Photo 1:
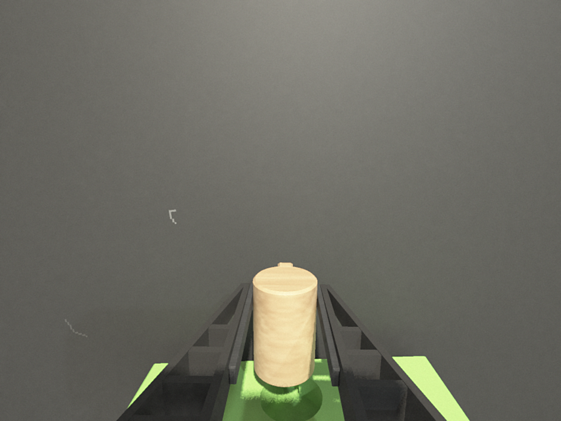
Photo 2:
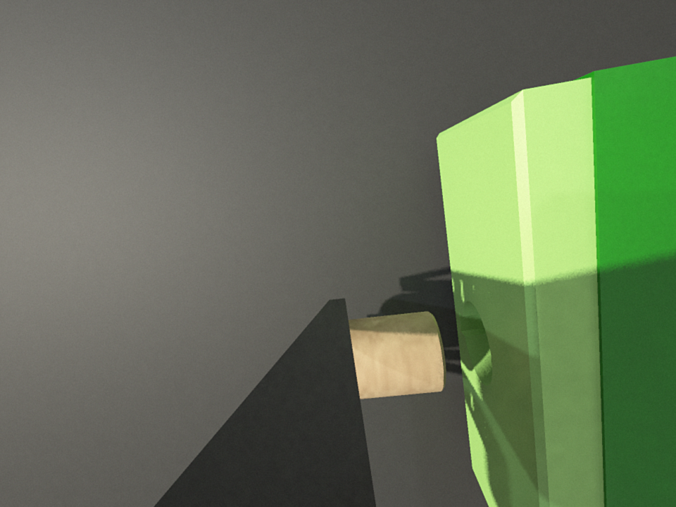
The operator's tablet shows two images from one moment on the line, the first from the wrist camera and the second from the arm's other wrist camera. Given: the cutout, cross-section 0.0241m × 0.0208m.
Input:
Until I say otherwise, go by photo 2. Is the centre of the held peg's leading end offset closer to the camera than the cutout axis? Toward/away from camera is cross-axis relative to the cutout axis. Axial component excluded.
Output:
No

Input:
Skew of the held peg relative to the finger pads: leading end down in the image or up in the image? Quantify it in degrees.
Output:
0 deg

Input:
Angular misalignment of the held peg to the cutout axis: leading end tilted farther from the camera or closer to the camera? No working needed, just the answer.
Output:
Farther

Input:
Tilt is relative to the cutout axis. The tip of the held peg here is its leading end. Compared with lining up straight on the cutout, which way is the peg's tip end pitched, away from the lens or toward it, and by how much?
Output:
Away from the lens, 2°

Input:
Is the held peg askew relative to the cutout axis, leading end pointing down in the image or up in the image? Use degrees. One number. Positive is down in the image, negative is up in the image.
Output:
2

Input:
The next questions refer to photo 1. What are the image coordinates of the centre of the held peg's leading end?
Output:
[284, 365]

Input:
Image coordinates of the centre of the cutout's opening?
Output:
[291, 396]

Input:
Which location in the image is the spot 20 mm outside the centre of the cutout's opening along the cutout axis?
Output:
[289, 342]

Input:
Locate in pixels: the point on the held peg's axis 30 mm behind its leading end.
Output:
[285, 282]

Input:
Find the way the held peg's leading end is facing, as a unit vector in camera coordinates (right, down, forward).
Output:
[-0.01, 0.98, 0.21]

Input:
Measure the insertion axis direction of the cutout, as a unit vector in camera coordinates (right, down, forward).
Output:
[0.04, 0.98, 0.19]

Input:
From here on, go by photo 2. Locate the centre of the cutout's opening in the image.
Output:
[476, 342]

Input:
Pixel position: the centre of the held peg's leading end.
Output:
[436, 350]

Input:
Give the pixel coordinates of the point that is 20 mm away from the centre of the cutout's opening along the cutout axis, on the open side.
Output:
[396, 353]

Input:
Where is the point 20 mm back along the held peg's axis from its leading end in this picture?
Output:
[359, 357]

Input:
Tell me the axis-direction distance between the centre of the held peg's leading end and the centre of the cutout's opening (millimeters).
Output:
9.6 mm

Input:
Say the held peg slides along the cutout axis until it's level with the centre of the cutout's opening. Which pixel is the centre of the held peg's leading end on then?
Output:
[473, 344]

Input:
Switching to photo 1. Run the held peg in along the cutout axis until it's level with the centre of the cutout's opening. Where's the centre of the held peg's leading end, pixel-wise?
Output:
[285, 390]

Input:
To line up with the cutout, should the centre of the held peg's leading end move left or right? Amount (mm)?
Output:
Right, 1.9 mm

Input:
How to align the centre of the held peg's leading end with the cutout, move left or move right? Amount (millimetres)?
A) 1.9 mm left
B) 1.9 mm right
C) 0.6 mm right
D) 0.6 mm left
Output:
B
